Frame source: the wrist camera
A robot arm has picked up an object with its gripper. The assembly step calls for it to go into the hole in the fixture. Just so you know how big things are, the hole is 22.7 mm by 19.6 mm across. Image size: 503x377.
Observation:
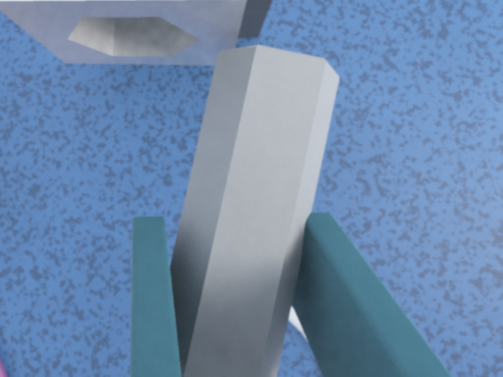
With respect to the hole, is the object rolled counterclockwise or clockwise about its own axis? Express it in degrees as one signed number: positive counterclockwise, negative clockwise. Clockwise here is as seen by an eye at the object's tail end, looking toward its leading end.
-3

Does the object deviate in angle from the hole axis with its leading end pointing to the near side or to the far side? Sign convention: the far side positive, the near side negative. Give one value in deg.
-5

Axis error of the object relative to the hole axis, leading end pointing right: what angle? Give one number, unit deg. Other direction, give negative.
11

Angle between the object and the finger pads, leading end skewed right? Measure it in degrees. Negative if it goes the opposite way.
14
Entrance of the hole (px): (132, 39)
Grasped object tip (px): (278, 62)
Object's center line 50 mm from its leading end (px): (210, 372)
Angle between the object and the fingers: 67°
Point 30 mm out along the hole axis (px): (121, 223)
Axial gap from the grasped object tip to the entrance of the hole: 3.2 mm
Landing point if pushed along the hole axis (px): (278, 43)
